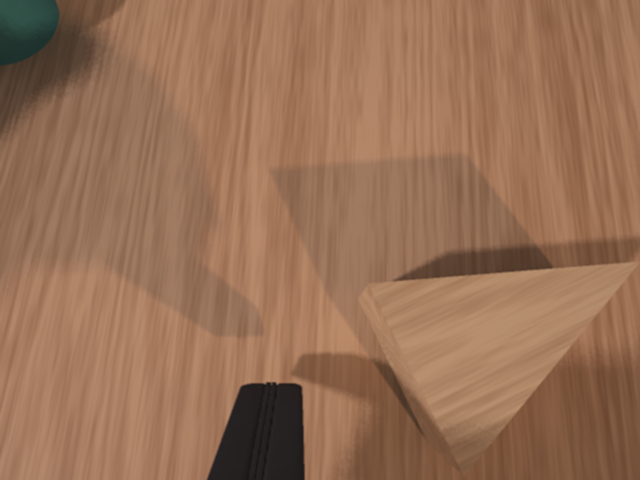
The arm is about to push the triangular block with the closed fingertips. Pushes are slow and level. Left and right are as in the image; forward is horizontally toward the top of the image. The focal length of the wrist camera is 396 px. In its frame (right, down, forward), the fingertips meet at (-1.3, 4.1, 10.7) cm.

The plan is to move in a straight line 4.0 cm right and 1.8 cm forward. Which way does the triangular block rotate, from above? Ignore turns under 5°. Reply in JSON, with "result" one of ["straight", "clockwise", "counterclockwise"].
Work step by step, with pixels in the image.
The push goes from (272, 390) to (415, 323).
In the image, it goes mostly right.
The center of mass is at (468, 336).
The push's line passes above the center of mass.
Pushing right, above the center of mass, turns it clockwise.
Answer: {"result": "clockwise"}
